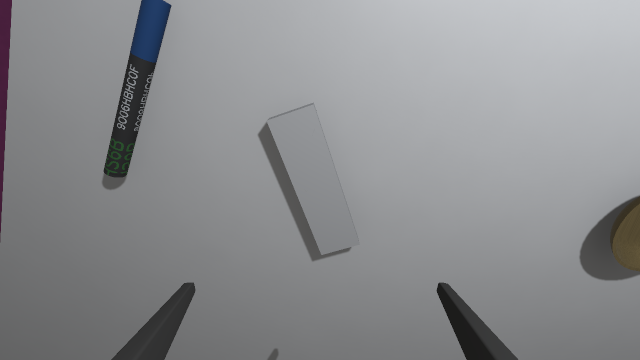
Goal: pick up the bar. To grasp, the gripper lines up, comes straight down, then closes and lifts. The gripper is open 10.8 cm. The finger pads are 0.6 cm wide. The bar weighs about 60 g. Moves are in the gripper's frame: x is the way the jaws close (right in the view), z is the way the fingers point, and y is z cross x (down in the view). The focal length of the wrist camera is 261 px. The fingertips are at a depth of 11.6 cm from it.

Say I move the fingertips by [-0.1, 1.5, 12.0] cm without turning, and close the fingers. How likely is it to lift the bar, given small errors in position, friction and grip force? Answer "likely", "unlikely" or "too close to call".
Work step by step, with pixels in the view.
Open fingertips: [255, 196] and [376, 197]
Their height above the table: 0.7 cm
Way in: clear.
The fingers overlap it by 0.6 cm from their tips.
Width at the pads: 4.1 cm
Once gripped, the pads press on it about 15° from head-on.
Weight: about 60 g
Center of mass: [317, 185], 1.1 cm horizontally from the middle of where it's gripped
The pads can hold that.
Answer: likely
